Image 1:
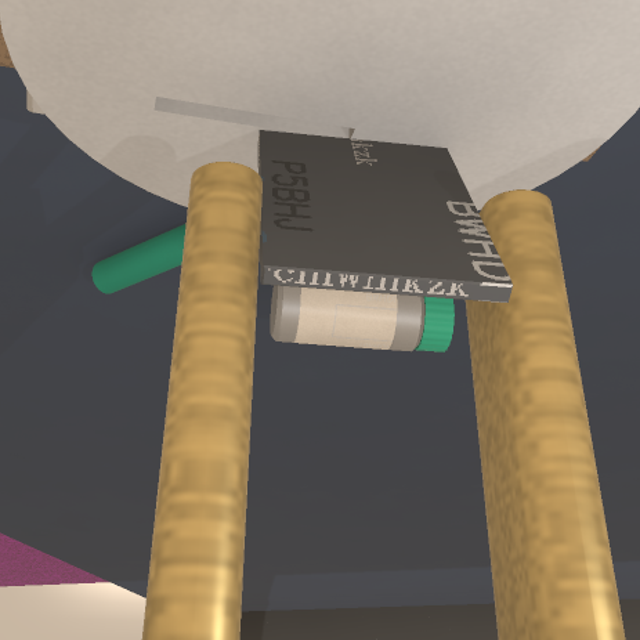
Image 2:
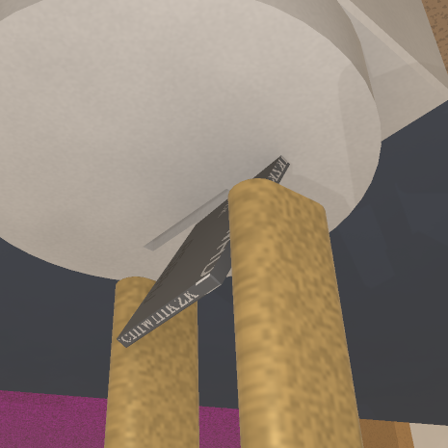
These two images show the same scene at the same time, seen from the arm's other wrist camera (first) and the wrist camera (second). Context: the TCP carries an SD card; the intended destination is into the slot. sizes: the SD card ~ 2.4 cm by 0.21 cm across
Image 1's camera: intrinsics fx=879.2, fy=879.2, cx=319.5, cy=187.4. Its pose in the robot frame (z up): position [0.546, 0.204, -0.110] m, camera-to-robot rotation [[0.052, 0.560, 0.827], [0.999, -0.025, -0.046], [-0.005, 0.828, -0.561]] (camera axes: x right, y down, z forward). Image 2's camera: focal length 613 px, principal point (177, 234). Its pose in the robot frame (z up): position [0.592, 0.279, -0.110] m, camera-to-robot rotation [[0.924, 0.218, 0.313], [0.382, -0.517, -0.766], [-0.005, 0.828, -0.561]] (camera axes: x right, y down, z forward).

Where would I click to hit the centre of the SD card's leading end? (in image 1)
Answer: (353, 145)
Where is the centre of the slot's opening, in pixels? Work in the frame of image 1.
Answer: (255, 119)
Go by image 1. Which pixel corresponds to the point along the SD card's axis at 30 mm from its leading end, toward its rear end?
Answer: (385, 274)
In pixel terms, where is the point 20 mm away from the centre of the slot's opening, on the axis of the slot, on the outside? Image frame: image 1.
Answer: (247, 262)
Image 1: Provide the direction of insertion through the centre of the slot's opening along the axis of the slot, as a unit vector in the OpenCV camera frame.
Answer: [0.01, -0.83, 0.56]
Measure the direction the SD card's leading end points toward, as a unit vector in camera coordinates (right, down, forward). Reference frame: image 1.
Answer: [-0.07, -0.45, 0.89]
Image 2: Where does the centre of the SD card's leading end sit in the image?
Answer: (239, 196)
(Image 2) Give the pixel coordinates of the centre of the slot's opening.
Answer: (187, 222)
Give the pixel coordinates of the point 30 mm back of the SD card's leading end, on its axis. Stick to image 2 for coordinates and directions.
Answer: (169, 305)
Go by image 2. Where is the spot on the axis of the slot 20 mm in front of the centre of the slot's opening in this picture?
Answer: (187, 317)
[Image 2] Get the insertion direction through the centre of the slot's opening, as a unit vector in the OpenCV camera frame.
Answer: [0.01, -0.83, 0.56]
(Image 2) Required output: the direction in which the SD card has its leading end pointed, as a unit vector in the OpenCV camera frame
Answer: [0.41, -0.57, 0.72]
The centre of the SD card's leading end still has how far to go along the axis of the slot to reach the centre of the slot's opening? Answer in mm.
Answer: 0.6 mm
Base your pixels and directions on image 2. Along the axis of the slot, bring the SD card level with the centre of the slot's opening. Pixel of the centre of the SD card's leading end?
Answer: (239, 193)
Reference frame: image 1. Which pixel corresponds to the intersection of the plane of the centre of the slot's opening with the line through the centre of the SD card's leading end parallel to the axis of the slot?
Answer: (353, 142)
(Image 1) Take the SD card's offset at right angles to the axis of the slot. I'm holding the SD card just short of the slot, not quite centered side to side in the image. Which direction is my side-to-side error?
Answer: Rightward.
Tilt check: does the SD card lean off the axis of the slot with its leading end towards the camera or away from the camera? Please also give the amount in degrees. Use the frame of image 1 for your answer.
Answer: away, 29.0°
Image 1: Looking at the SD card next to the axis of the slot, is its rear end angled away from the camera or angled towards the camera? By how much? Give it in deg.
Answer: towards, 29.0°
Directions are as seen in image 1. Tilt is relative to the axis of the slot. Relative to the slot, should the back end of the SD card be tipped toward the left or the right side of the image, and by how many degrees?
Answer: Toward the left side, 3.7 degrees
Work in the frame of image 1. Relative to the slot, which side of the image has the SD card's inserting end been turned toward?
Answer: Left
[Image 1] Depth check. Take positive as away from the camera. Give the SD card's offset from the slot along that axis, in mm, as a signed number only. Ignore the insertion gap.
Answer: +4.2
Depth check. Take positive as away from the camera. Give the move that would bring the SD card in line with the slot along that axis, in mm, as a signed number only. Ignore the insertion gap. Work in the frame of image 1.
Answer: -4.2
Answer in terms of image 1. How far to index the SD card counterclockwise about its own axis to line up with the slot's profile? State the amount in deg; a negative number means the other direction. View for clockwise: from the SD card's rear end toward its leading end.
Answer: -5.4
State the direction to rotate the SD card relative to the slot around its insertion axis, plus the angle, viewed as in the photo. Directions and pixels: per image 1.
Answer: clockwise, 5.4°
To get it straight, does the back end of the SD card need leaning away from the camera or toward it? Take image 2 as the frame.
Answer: Away from the camera
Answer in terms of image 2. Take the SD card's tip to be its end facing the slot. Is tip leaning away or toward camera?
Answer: away
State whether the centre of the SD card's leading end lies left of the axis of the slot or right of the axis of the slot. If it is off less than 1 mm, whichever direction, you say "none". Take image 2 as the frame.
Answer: right
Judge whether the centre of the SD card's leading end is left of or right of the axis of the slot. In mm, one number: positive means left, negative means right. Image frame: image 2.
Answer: -9.8
